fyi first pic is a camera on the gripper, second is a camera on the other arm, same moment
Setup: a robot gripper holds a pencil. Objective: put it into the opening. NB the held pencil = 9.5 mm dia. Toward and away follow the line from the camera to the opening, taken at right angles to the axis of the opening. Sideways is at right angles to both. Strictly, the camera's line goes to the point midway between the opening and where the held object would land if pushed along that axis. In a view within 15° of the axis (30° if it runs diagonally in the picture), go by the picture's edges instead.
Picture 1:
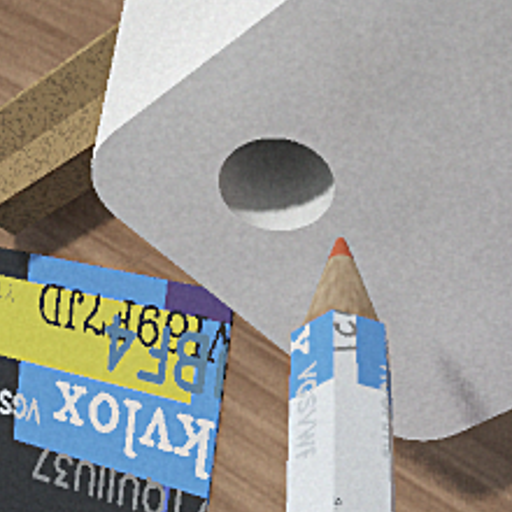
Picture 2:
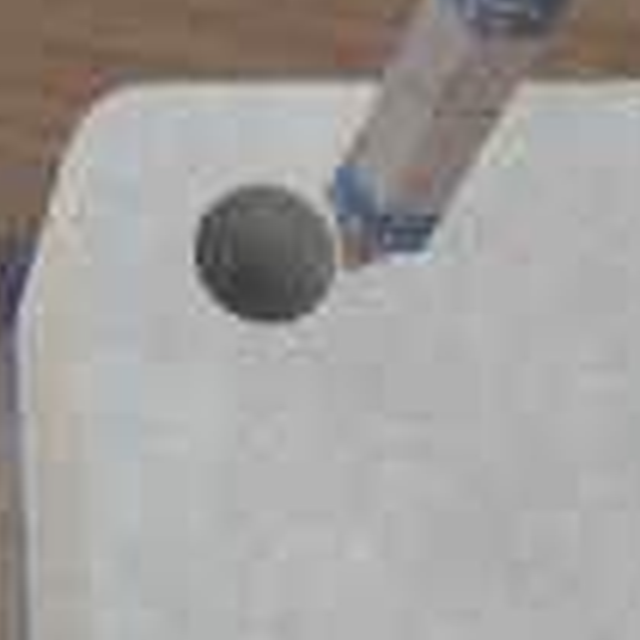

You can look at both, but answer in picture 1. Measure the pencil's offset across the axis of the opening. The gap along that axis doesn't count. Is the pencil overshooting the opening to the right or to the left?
right
